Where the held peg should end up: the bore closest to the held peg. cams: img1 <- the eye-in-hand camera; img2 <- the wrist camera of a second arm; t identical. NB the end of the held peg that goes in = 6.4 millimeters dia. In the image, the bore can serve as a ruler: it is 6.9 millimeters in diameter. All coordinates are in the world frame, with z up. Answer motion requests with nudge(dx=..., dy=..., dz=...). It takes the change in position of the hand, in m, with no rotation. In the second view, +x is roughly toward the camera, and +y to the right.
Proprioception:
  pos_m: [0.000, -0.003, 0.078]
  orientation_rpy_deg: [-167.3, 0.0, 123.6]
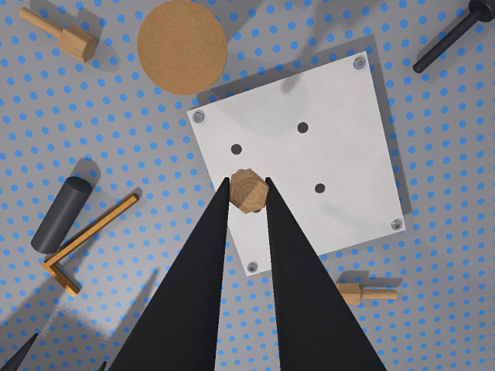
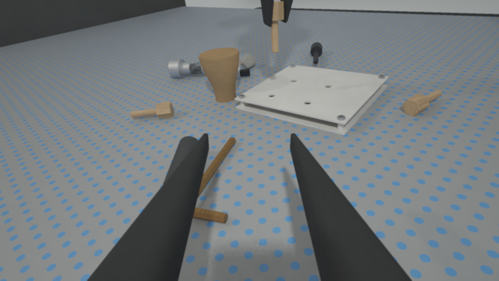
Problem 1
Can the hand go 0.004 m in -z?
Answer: nudge(dx=0.000, dy=0.000, dz=-0.004)
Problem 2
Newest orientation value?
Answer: [-167.3, 0.0, 123.6]
